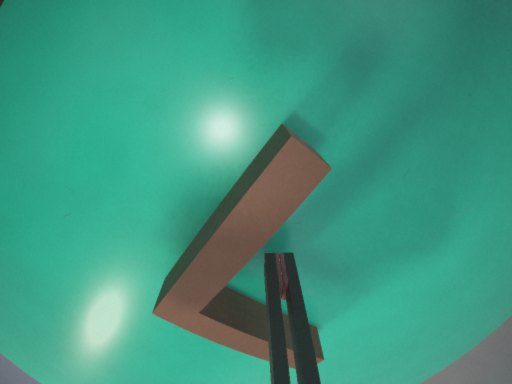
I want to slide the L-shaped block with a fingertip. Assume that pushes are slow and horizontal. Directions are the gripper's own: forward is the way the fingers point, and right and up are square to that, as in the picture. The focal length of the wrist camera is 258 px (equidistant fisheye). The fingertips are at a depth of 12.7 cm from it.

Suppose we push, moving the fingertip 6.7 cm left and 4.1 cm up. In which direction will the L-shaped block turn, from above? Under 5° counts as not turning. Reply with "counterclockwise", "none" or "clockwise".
counterclockwise

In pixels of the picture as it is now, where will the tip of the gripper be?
(134, 185)

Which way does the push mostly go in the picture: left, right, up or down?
left

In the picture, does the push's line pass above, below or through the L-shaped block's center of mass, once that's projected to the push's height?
Above it
